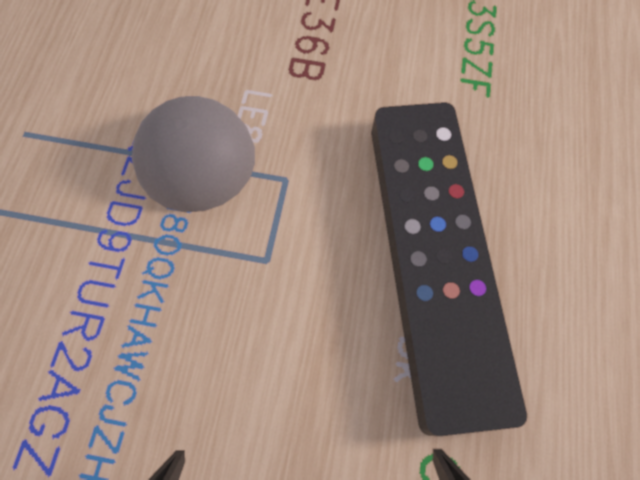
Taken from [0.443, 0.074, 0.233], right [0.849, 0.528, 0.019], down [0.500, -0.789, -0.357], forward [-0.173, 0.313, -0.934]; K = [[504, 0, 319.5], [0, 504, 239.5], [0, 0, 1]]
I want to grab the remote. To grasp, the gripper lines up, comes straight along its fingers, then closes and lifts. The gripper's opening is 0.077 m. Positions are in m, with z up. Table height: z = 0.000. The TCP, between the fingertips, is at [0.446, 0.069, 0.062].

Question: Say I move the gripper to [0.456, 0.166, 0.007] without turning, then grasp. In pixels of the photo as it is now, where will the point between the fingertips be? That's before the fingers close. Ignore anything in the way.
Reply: [438, 272]

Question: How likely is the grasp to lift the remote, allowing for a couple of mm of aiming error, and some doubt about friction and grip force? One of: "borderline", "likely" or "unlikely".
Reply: likely

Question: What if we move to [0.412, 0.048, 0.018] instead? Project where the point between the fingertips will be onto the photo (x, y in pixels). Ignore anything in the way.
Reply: [207, 450]

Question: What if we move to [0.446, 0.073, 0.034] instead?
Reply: [314, 443]

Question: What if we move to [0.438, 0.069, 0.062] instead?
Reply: [286, 439]

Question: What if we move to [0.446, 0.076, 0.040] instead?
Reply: [319, 434]

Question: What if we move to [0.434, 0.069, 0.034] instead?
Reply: [282, 433]

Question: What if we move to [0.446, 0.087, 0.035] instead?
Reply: [335, 407]

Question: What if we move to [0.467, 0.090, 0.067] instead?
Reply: [403, 429]
